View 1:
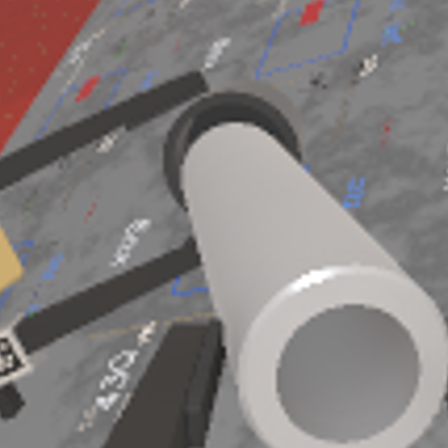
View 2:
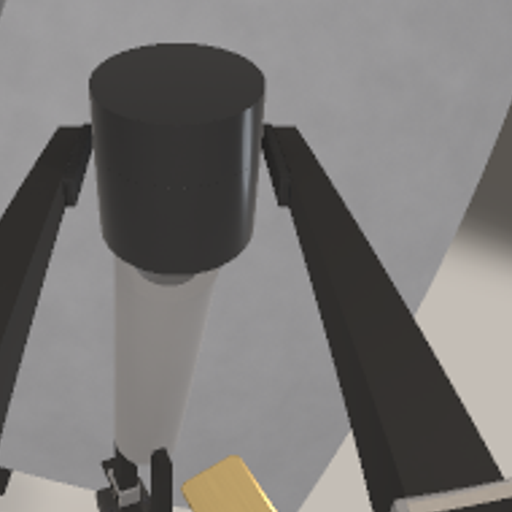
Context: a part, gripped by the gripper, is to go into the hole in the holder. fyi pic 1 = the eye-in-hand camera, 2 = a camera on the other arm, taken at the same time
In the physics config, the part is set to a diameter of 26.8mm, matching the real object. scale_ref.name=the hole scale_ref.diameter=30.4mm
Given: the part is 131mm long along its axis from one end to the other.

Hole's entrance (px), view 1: (231, 161)
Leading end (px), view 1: (235, 177)
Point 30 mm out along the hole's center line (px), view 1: (218, 184)
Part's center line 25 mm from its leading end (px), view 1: (247, 197)
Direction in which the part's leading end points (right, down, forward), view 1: [-0.20, -0.32, 0.92]
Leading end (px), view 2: (167, 256)
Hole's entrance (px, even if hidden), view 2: (177, 221)
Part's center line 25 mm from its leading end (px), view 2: (161, 308)
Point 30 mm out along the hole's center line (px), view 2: (177, 306)
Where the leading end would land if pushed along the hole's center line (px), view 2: (166, 217)
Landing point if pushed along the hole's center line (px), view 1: (240, 167)
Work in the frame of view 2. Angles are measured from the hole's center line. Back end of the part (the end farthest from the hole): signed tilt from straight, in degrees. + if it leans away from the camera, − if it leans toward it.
10°
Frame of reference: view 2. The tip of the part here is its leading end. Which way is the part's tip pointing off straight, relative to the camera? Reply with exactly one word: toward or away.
toward
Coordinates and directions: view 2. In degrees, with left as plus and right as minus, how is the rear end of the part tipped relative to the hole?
+4°
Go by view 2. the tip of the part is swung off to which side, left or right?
right
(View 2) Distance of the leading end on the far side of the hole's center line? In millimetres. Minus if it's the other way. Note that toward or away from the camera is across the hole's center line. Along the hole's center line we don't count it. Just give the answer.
+1.4
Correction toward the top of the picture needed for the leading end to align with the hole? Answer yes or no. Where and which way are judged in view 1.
Yes
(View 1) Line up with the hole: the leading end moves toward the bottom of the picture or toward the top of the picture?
Up
